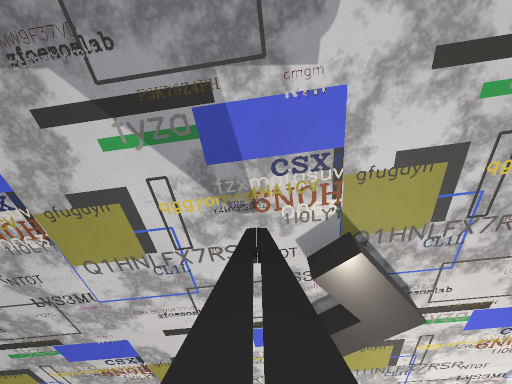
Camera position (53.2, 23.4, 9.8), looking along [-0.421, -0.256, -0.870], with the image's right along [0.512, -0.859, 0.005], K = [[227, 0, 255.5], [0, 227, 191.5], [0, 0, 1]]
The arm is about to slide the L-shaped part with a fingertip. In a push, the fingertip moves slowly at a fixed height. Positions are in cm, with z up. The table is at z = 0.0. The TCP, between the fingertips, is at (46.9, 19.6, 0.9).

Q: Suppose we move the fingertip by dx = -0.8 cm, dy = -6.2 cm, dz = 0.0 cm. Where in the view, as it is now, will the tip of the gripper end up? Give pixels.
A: (341, 283)

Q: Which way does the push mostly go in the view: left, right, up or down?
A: right

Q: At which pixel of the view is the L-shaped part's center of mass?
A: (352, 310)

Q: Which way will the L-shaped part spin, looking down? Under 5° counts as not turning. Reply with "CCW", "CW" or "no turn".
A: CW

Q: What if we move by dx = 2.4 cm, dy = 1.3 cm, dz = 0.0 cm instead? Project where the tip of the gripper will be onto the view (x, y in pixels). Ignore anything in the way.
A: (260, 184)

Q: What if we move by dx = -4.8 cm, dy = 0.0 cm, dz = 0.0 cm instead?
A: (215, 287)
